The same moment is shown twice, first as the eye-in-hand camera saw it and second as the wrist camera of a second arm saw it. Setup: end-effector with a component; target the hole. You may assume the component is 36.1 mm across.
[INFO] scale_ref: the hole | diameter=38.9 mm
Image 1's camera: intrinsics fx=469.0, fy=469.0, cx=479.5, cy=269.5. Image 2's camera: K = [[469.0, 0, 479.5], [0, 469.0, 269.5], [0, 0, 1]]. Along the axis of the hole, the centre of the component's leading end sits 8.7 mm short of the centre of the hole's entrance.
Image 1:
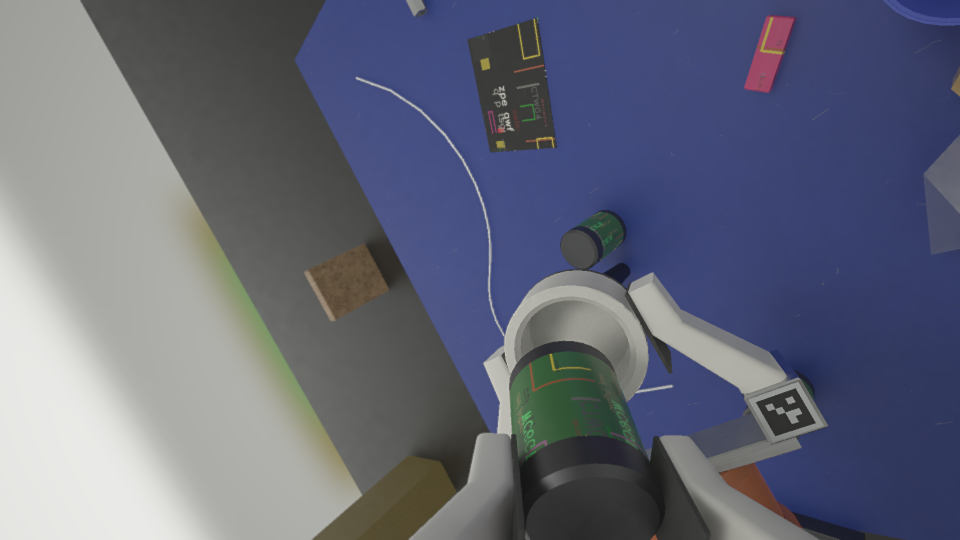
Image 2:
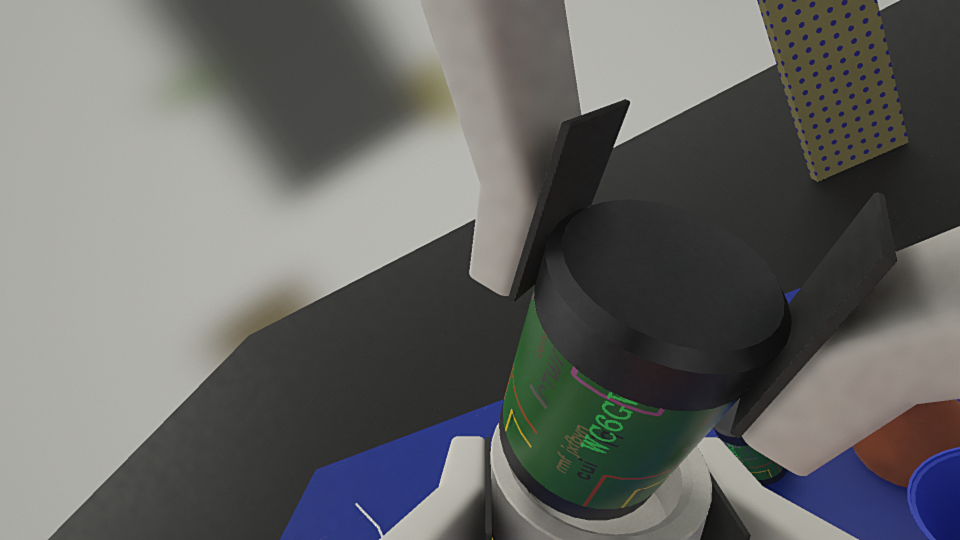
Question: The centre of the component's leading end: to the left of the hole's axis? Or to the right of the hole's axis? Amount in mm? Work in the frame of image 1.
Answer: 1.6 mm left
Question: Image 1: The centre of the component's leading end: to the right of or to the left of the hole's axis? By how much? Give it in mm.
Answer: 1.6 mm left
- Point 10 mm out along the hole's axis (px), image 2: (600, 420)
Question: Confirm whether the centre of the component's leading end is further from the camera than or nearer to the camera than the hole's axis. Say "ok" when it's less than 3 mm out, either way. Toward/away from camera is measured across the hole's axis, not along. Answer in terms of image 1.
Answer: Further
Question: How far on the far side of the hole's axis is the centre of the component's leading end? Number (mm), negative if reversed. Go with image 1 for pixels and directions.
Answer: 6.9
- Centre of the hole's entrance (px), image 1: (573, 354)
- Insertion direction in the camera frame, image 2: [0.00, 0.91, 0.42]
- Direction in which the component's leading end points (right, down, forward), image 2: [-0.11, 0.73, 0.68]
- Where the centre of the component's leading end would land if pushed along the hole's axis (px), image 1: (564, 369)
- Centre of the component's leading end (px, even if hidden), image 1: (561, 380)
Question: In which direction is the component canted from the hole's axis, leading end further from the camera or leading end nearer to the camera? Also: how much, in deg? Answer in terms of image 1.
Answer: 8° nearer
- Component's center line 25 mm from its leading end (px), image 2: (611, 373)
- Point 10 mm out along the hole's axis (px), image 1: (570, 366)
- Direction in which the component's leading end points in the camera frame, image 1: [0.01, -0.44, 0.90]
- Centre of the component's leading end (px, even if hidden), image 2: (577, 437)
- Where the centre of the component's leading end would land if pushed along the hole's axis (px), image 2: (574, 465)
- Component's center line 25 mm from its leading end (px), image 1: (573, 436)
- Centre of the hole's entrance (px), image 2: (596, 452)
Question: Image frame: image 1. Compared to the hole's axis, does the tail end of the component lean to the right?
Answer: Yes
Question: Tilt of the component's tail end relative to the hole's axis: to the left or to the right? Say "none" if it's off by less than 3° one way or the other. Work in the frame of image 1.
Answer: Right
